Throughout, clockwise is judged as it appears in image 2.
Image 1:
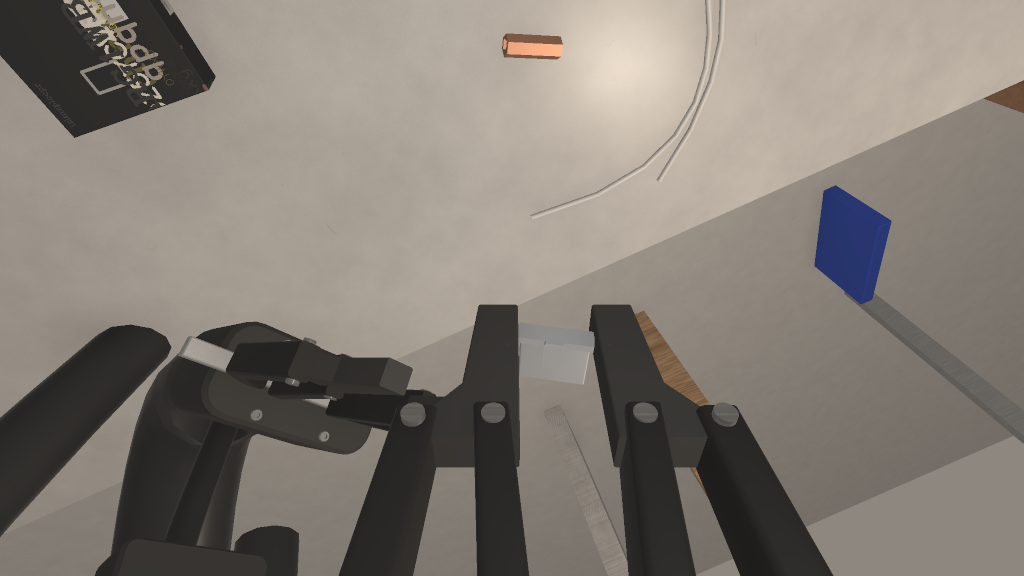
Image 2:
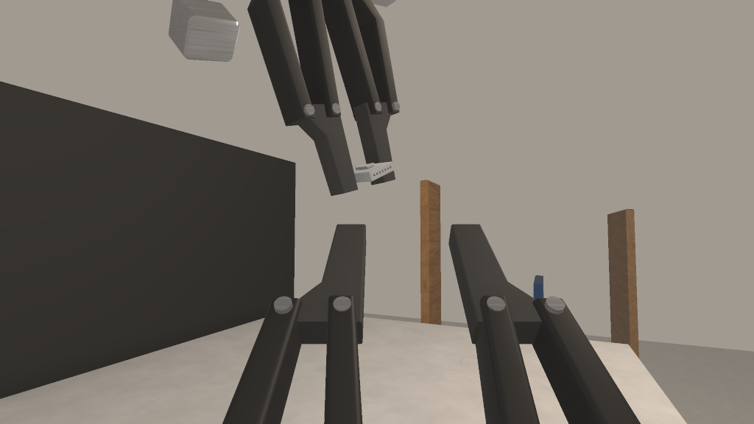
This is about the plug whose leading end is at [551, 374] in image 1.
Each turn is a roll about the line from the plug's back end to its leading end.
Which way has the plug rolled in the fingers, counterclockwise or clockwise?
counterclockwise
